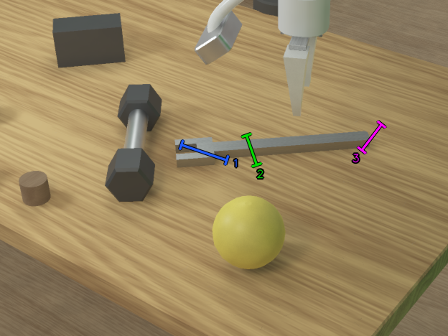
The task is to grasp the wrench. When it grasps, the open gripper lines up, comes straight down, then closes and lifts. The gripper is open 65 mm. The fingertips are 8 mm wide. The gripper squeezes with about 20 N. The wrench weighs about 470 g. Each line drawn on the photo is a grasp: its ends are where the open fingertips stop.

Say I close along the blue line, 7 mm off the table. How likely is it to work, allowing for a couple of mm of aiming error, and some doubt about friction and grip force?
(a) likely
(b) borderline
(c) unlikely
c
